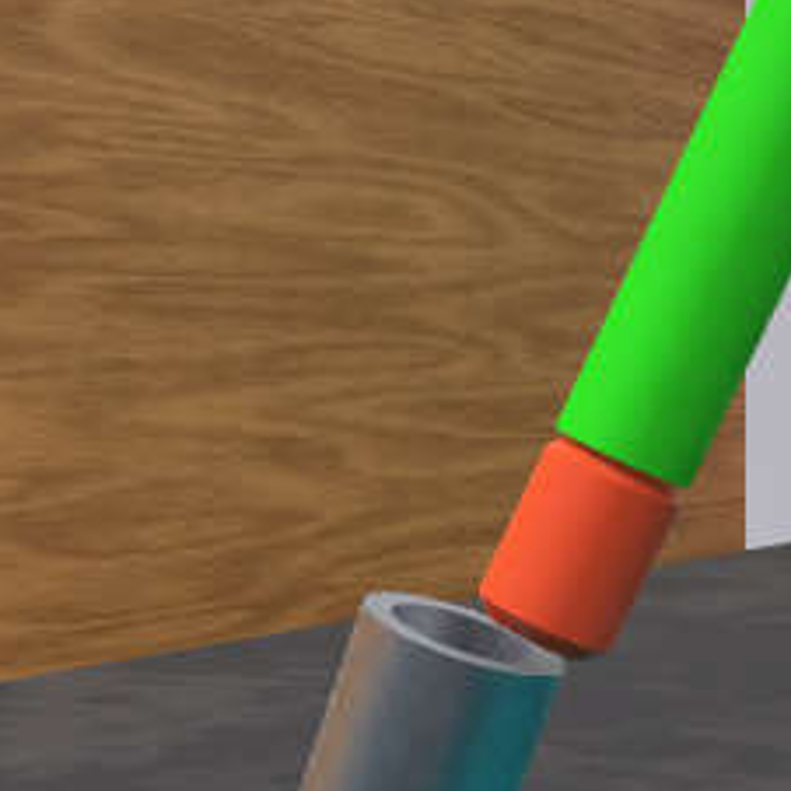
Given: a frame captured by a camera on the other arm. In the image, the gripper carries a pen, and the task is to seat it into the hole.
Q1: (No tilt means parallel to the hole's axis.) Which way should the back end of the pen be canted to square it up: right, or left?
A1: It should be canted left.
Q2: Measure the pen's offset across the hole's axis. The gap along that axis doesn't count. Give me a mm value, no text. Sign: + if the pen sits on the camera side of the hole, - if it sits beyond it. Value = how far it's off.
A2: 2.0
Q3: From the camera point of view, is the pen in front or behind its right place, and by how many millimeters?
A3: In front, 2.0 mm
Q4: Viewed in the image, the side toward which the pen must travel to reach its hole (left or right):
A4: Left
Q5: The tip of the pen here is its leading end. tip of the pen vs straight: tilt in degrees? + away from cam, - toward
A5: -5.8°
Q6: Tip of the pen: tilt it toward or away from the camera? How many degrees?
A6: Away, 5.8°
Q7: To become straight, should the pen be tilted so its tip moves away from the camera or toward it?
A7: It should be tilted so its tip moves away from the camera.
